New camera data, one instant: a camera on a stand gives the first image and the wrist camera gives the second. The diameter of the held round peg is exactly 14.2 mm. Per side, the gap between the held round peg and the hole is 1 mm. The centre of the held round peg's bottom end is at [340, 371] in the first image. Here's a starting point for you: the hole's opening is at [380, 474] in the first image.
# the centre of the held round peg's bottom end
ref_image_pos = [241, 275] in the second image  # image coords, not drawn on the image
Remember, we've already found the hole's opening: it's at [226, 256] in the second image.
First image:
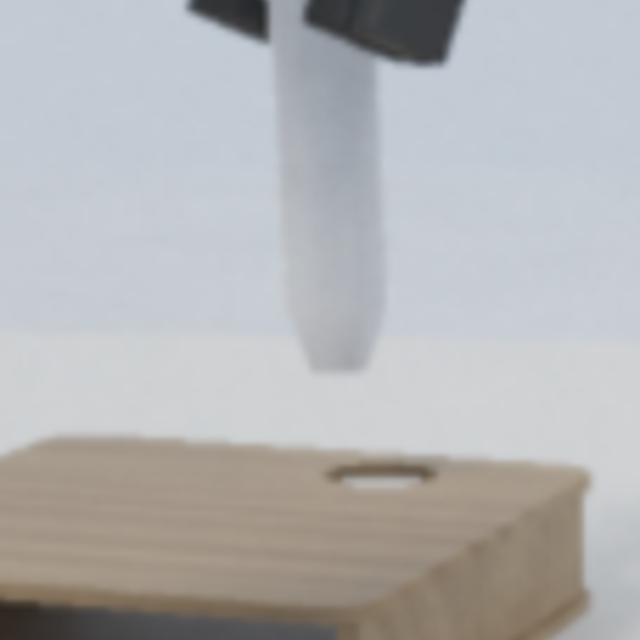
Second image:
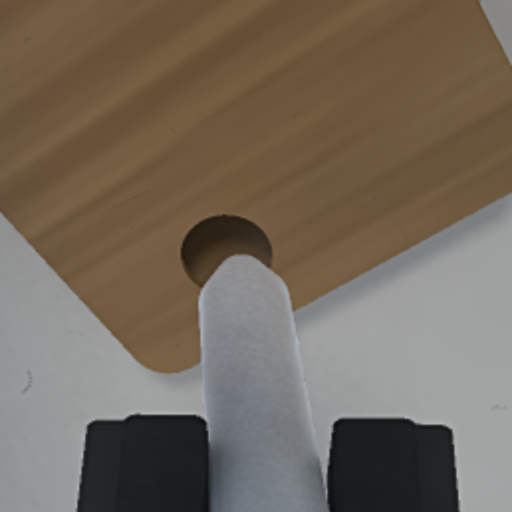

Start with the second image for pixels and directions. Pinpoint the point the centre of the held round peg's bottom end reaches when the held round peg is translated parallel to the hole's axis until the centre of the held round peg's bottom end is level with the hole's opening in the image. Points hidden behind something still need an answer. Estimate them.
[241, 231]
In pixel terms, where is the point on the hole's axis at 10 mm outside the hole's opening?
[225, 286]
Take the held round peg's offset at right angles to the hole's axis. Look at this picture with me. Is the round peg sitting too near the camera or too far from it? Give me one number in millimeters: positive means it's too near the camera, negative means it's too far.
+4.9 mm
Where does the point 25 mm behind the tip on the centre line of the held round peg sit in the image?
[252, 367]
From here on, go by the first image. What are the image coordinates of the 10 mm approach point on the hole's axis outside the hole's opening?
[380, 401]
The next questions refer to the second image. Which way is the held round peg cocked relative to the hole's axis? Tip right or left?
left
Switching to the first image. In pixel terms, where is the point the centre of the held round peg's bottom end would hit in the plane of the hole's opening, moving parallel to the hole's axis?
[341, 475]
